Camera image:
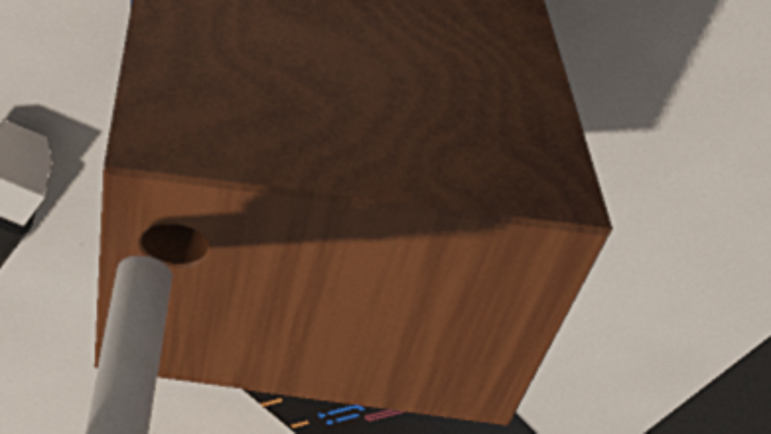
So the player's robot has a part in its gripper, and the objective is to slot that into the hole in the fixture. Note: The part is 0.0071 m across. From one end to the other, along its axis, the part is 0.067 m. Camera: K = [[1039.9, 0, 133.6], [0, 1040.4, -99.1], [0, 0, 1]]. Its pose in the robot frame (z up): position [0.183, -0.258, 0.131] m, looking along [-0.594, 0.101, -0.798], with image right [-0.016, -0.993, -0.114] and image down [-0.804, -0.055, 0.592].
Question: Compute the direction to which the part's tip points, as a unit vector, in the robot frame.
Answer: [0.00, -0.05, -1.00]
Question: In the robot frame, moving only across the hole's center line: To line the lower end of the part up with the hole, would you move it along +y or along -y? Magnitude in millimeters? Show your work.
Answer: Move right ≈ 3.5 mm, along [-0.07, -1.00, 0.00]
Move to the far side ≈ 1.8 mm, along [-1.00, 0.07, 0.00]
y: 3.5 × -1.0 + 1.8 × 0.07 = -3.4 mm
Answer: 3.4 mm -y
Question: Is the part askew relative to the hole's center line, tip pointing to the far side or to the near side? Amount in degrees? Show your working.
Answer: If it were straight, the part would be seen about 56° from end-on
It's seen about 57° from end-on
Its tail end leans 57 - 56 = 1° to the far side, so its tip points to the near side
Answer: 1 deg to the near side
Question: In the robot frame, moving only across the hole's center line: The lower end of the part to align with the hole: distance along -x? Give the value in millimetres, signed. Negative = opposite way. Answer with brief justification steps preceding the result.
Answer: Move right ≈ 3.5 mm, along [-0.07, -1.00, 0.00]
Move to the far side ≈ 1.8 mm, along [-1.00, 0.07, 0.00]
x: 3.5 × -0.07 + 1.8 × -1.0 = -2.0 mm
Answer: 2.0
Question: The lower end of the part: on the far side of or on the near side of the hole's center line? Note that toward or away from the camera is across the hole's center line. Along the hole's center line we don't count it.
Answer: Near side
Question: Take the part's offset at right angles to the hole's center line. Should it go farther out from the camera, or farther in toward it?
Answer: Farther out from the camera, 1.8 mm.
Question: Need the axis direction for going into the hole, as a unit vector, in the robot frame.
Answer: [0.00, 0.00, -1.00]
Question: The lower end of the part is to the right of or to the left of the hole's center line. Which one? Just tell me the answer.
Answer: Left
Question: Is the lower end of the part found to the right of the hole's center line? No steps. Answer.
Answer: No
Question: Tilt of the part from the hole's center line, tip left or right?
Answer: Right
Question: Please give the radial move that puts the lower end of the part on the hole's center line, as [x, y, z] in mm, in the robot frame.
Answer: [-2.0, -3.3, 0.0]
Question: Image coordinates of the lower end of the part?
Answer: (144, 272)
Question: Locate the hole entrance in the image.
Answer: (174, 246)
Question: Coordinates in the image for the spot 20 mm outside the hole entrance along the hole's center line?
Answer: (160, 389)
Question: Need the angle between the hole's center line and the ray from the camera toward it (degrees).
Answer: 55
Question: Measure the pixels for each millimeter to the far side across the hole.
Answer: 4.5
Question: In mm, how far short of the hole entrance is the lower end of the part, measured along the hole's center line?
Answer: 5.8 mm
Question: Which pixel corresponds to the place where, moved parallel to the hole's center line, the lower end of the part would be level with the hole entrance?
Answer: (149, 234)
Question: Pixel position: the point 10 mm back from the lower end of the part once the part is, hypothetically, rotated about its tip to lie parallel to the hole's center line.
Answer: (136, 344)
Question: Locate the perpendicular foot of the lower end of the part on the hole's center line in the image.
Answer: (170, 284)
